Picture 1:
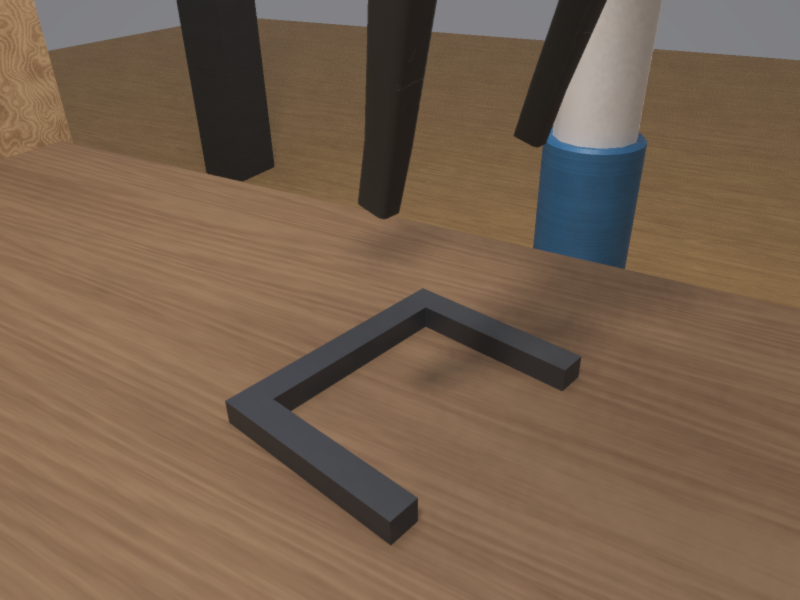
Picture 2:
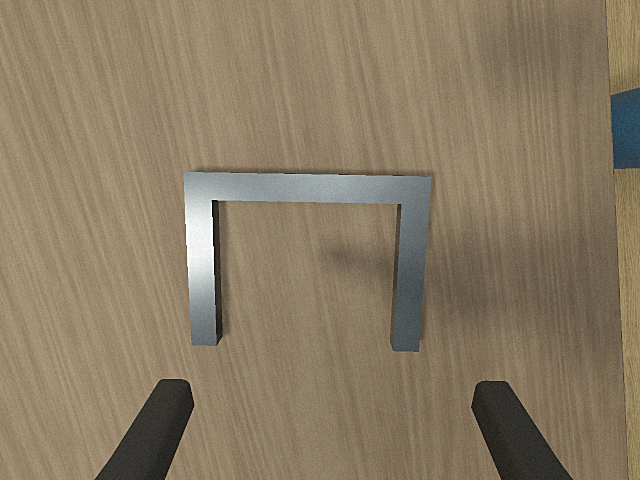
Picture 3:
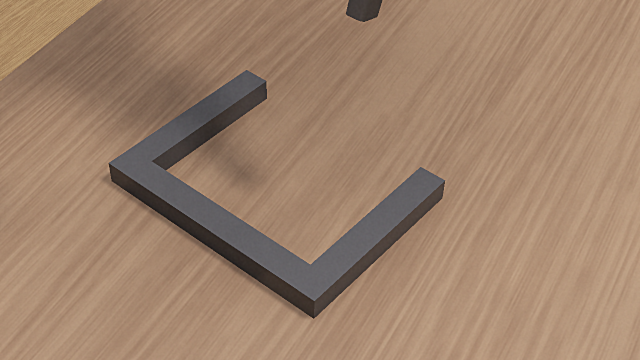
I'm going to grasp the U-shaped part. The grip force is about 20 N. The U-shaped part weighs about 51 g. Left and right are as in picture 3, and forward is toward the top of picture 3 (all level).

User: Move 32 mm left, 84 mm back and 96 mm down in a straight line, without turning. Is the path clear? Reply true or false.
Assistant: true
